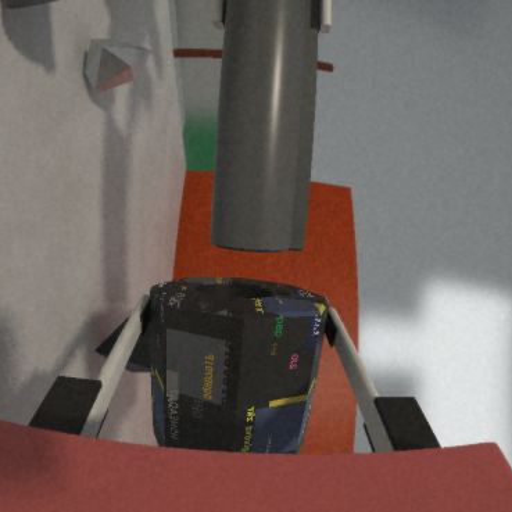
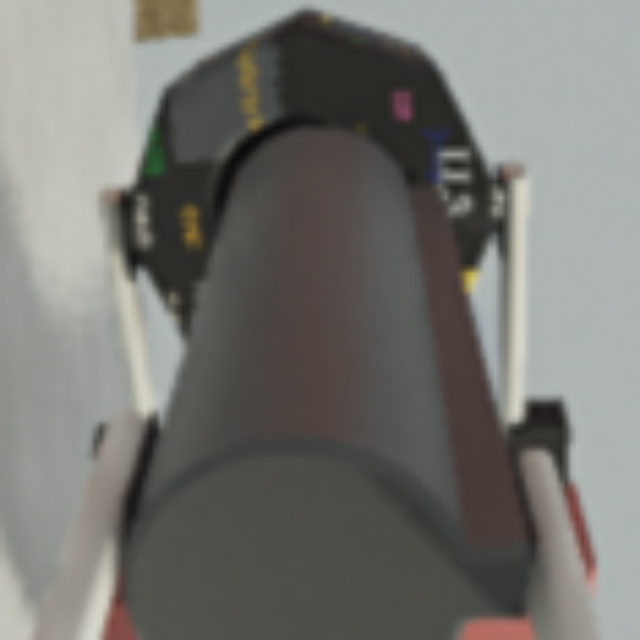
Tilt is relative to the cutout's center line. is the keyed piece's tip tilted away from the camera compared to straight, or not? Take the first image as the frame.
yes
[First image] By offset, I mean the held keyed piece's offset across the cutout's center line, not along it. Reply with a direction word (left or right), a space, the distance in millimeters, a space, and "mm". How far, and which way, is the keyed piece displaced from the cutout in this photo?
right 4.8 mm
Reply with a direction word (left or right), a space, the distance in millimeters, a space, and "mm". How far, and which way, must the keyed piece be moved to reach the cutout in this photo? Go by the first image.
left 4.8 mm
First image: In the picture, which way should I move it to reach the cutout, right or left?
left
